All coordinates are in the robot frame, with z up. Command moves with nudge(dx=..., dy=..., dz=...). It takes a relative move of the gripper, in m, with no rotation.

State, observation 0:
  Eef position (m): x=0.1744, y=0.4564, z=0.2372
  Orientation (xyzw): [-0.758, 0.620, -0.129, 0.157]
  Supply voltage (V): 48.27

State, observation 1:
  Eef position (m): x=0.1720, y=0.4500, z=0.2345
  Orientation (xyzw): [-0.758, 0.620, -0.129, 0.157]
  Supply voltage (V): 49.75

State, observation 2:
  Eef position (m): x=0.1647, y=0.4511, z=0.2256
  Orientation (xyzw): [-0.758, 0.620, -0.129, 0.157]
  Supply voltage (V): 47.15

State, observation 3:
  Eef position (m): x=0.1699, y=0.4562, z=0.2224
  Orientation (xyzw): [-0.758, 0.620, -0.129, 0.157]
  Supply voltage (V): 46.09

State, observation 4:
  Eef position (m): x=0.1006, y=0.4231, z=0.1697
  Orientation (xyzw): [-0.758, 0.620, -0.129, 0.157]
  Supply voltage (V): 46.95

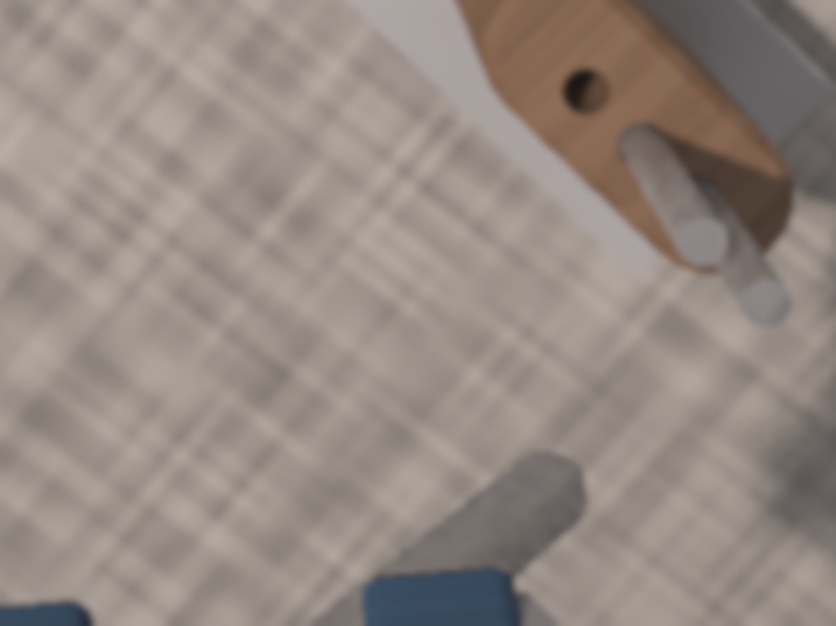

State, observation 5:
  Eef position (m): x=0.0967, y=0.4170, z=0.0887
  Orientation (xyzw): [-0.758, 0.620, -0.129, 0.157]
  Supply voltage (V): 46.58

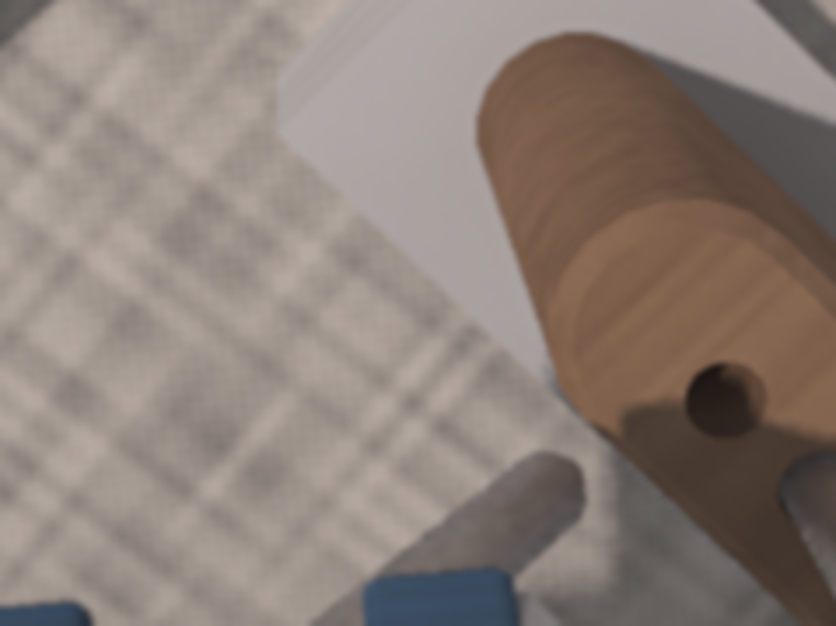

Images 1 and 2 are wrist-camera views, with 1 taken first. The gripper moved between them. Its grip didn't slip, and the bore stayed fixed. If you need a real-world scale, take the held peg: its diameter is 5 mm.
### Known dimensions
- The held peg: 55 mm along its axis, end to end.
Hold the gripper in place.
nudge(dx=0.0000, dy=0.0000, dz=0.0000)
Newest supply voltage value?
46.58 V
